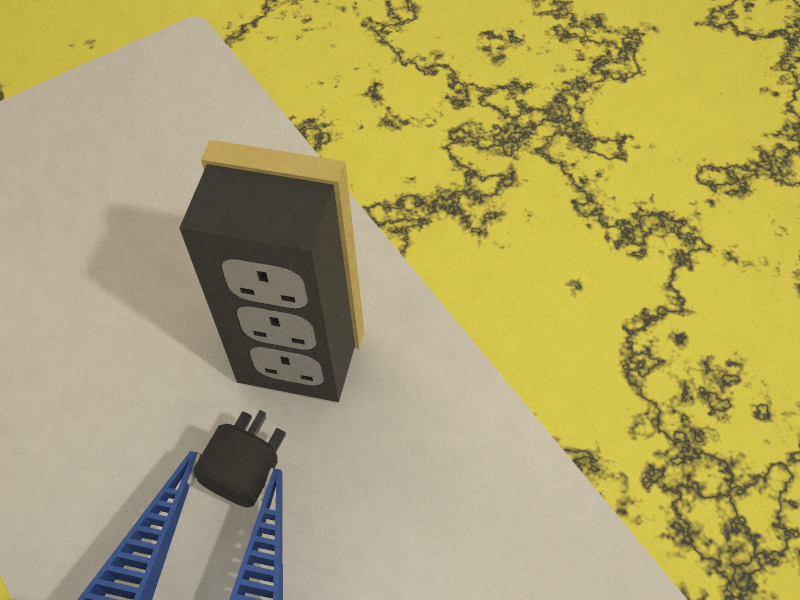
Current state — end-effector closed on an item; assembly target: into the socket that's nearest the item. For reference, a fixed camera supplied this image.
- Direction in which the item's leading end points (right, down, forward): [0.43, -0.81, 0.41]
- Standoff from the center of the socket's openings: 33.9 mm
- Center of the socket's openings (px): (286, 367)

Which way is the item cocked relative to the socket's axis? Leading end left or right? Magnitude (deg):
11° right

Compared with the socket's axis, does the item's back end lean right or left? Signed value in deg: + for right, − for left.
-11
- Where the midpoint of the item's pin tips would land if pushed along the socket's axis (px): (280, 365)
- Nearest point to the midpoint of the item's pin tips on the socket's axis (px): (269, 418)

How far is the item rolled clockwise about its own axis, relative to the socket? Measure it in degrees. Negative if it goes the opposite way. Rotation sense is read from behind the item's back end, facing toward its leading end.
9

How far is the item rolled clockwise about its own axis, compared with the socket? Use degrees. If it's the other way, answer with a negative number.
9
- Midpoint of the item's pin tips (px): (263, 417)

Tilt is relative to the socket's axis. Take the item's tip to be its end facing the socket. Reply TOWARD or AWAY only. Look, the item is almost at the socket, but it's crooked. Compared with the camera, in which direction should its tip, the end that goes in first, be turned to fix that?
AWAY

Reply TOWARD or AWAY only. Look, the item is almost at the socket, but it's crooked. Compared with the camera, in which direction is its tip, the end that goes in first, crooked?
TOWARD
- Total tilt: 13°
